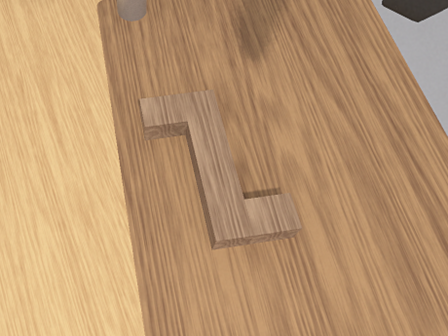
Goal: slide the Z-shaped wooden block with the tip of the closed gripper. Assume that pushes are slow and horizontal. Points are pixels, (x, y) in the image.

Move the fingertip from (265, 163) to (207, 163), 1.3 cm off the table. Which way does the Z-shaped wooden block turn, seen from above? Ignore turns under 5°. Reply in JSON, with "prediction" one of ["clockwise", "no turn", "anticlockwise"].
{"prediction": "no turn"}
